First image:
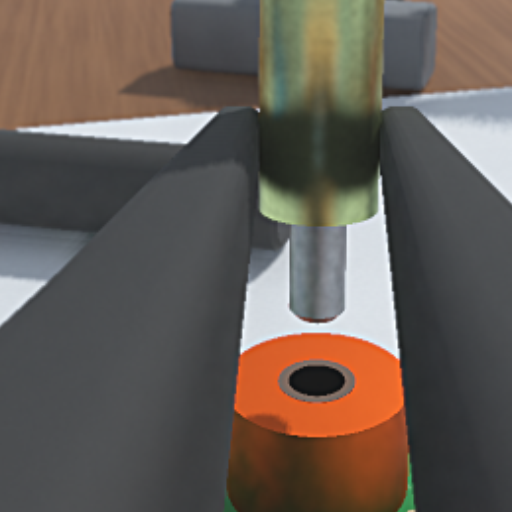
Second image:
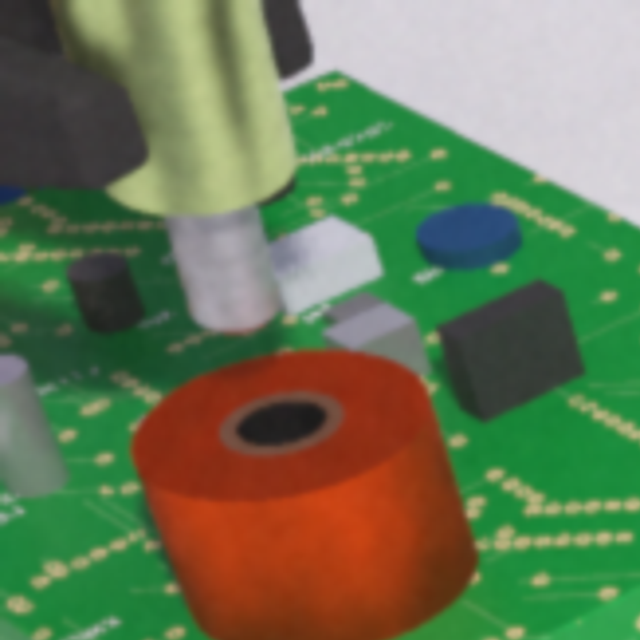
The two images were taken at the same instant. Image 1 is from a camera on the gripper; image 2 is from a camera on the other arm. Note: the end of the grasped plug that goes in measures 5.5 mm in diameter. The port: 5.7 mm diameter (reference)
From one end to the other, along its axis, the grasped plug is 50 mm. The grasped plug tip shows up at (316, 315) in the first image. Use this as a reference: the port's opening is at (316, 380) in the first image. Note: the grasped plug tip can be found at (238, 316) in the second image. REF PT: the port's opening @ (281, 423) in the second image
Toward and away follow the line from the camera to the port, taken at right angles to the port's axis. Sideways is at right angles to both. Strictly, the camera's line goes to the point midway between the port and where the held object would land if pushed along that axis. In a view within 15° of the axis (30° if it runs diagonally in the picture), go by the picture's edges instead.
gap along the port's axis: 8 mm
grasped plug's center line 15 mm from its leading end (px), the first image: (319, 167)
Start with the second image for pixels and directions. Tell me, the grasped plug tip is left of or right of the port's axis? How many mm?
0 mm
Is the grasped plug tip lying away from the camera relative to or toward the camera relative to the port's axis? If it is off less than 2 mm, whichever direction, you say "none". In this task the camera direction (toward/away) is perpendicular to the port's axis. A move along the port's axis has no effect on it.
none
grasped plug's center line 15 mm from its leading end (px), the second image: (183, 107)
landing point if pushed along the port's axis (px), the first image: (316, 384)
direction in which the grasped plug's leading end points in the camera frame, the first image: [-0.01, 0.97, 0.22]
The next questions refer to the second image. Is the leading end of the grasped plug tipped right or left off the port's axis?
left
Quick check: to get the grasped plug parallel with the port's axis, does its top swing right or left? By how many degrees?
left, 4°
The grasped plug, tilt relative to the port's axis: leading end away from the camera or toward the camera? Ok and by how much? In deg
away, 6°
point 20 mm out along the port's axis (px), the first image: (316, 197)
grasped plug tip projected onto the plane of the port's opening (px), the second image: (274, 421)
